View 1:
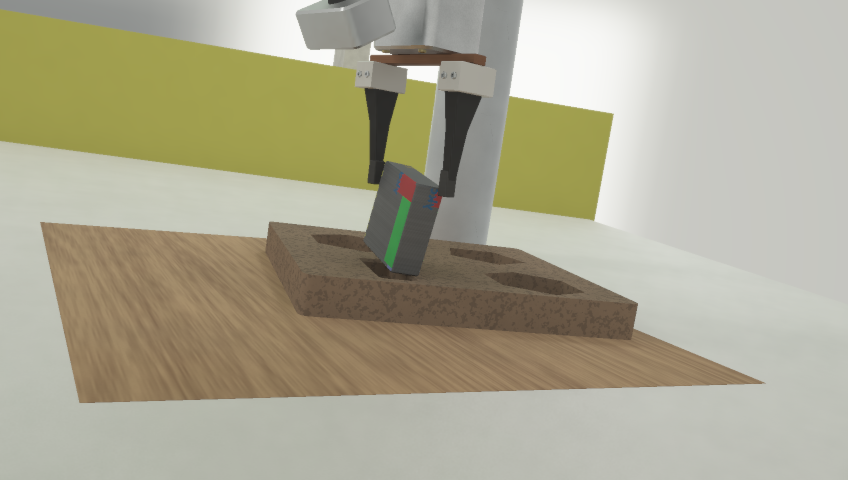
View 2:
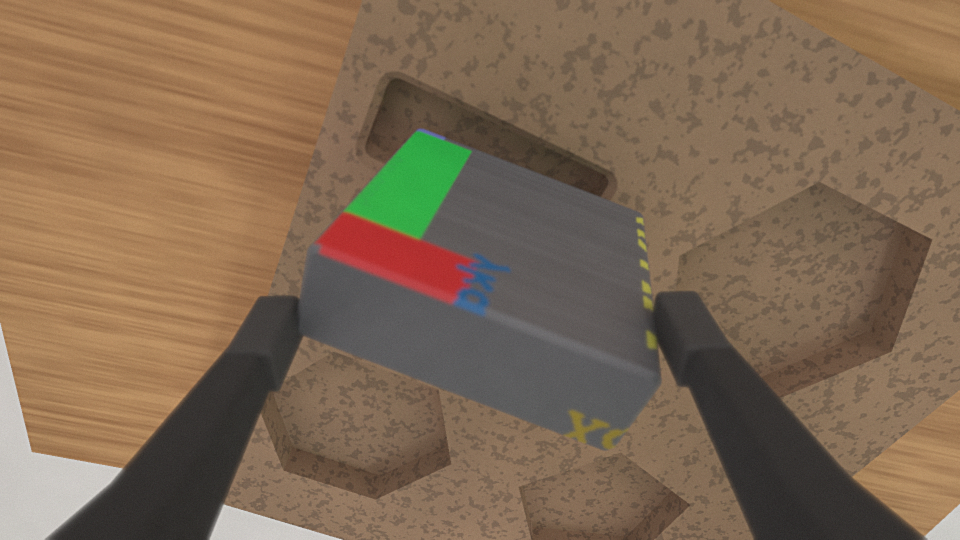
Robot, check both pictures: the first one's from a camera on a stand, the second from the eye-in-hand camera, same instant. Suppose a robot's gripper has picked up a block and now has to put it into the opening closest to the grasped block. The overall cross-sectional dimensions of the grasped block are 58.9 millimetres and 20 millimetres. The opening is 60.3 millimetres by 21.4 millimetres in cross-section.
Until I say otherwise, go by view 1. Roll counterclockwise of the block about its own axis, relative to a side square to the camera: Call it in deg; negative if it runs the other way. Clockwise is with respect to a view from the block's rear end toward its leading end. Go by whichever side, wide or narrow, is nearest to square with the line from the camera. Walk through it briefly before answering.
Across its leading end, its midline runs from (376, 256) to (401, 260)
Square to the camera, that would run from (376, 254) to (402, 262)
So it's rolled about 24° counterclockwise
=> 24
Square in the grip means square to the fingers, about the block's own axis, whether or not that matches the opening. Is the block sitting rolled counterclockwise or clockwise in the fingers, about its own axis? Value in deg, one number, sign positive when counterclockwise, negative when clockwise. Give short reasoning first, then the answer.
Across its leading end, its midline runs from (376, 256) to (401, 260)
Square in the fingers, that would run from (378, 258) to (399, 259)
So it's rolled about 18° clockwise
=> -18
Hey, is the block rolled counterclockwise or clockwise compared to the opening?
Counterclockwise
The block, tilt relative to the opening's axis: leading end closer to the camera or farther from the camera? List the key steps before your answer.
If it were straight, the block would be seen about 81° from end-on
It's seen about 75° from end-on
Its rear end leans 81 - 75 = 6° closer to the camera, so its leading end points farther from the camera
=> Farther
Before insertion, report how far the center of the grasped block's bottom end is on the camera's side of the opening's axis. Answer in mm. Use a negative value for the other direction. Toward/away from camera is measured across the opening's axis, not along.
-10.4
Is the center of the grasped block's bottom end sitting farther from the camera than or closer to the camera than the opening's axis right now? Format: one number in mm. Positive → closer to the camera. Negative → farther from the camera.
-10.4
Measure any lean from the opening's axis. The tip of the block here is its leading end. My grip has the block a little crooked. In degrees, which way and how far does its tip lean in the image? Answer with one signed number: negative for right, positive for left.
8°
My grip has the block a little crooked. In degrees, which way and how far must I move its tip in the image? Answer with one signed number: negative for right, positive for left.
-8°
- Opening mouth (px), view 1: (387, 268)
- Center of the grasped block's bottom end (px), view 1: (389, 258)
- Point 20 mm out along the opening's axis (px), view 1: (391, 238)
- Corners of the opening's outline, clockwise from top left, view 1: (361, 258), (391, 261), (415, 280), (382, 277)
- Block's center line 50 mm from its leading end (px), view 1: (410, 186)
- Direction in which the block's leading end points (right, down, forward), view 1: [-0.28, 0.93, 0.23]
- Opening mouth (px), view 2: (487, 168)
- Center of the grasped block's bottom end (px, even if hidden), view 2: (517, 203)
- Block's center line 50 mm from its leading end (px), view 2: (477, 326)
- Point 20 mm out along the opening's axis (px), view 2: (486, 201)
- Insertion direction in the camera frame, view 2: [0.03, -0.51, 0.86]
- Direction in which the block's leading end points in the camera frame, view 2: [0.20, -0.52, 0.83]
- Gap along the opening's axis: 5.1 mm
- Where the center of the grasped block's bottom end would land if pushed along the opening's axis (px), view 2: (516, 195)
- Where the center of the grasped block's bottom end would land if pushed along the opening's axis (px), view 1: (388, 266)
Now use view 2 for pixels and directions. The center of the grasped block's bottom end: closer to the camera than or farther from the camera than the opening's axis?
Farther
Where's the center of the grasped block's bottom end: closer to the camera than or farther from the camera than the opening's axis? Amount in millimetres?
Farther, 7.5 mm
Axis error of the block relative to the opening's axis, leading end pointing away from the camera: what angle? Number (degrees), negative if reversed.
-1
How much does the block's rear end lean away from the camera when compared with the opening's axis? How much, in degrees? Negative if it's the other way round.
1
